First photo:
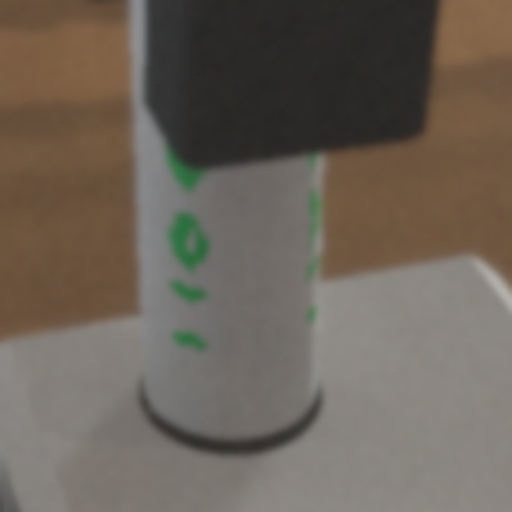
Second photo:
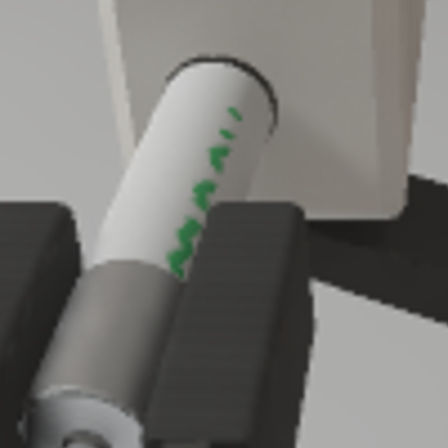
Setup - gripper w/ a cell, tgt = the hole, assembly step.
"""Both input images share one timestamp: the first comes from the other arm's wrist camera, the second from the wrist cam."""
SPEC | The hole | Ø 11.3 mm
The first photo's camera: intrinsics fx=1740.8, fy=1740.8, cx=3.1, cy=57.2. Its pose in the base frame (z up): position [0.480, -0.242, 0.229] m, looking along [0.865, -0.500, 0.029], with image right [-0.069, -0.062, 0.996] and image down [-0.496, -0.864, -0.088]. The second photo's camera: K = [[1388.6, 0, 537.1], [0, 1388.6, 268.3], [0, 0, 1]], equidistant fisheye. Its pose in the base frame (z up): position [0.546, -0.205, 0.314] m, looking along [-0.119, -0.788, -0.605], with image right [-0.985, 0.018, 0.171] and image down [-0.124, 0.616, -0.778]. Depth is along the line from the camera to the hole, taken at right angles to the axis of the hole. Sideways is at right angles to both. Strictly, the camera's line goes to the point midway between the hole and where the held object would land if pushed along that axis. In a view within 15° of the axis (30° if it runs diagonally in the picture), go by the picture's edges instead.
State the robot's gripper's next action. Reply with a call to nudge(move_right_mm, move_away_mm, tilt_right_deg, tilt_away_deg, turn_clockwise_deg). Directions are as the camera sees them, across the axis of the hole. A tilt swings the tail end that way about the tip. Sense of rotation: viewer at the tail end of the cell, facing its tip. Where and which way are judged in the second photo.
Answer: nudge(0.0, 0.0, 2, -1, 0)
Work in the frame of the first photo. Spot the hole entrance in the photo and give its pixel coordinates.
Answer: (229, 392)
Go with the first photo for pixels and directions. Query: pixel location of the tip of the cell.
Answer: (229, 387)
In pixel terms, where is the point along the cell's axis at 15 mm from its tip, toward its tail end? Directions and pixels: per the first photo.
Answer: (228, 179)
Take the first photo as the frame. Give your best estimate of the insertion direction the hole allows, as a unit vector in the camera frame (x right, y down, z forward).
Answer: [0.05, 0.86, 0.50]
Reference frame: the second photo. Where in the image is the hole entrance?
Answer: (219, 107)
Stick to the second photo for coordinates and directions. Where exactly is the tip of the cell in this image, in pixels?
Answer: (218, 109)
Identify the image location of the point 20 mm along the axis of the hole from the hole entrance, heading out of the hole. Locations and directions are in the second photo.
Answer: (178, 234)
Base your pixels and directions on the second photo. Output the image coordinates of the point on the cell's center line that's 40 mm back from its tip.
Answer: (103, 406)
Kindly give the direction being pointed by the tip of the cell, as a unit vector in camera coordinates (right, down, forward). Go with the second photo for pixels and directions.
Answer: [0.02, -0.61, 0.79]
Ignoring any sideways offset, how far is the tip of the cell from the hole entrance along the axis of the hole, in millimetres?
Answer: 0.4 mm
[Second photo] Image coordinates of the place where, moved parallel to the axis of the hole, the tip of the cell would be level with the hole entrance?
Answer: (218, 107)
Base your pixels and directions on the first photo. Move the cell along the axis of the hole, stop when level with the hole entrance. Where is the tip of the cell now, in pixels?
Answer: (229, 391)
